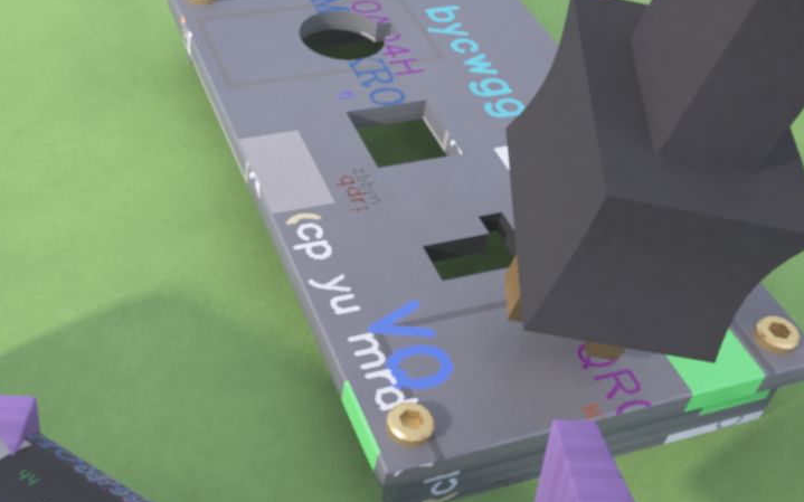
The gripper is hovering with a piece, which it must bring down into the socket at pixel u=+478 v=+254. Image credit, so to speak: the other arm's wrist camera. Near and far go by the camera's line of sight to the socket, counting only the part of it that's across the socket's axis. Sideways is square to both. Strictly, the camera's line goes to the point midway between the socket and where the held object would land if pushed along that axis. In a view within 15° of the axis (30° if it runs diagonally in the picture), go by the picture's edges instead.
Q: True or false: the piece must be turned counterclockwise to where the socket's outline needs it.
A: True
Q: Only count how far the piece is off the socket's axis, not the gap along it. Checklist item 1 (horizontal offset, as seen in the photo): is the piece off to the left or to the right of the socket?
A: Right
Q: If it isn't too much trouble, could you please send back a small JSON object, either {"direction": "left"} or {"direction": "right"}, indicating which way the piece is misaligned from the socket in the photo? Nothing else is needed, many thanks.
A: {"direction": "right"}
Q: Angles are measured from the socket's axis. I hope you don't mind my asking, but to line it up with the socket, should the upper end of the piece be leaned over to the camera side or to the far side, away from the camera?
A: Far side
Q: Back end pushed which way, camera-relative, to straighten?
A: Away from the camera.
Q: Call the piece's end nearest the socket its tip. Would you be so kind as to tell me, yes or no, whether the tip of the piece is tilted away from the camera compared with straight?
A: Yes
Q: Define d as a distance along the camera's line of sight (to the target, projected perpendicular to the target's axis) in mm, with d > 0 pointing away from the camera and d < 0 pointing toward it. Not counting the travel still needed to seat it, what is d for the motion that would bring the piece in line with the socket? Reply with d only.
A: 11
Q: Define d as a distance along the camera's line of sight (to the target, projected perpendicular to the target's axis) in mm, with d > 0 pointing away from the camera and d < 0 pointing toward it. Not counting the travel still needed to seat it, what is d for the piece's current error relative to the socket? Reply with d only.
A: -11
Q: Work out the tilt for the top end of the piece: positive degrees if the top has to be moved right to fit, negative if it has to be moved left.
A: -8°
